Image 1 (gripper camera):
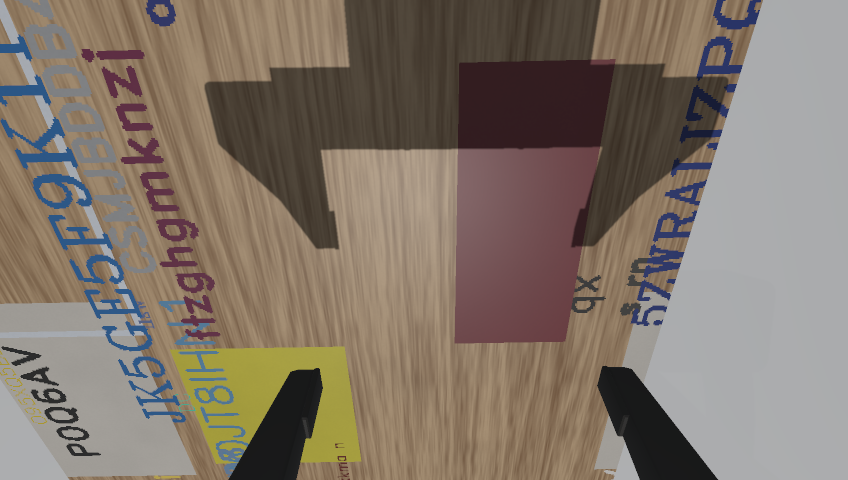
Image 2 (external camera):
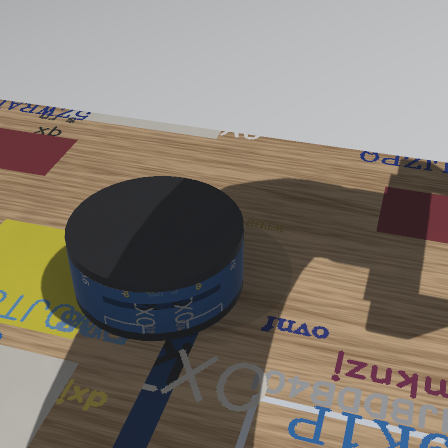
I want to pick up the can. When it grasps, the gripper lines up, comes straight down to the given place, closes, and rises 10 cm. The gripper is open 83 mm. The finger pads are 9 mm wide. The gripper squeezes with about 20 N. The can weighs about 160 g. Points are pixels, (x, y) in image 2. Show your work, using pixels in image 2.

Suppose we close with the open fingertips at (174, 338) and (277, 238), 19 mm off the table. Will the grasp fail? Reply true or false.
Way in: clear.
The fingers overlap it by 16 mm from their tips.
They meet a corner or a slope.
That's too steep for friction to hold.
Answer: true
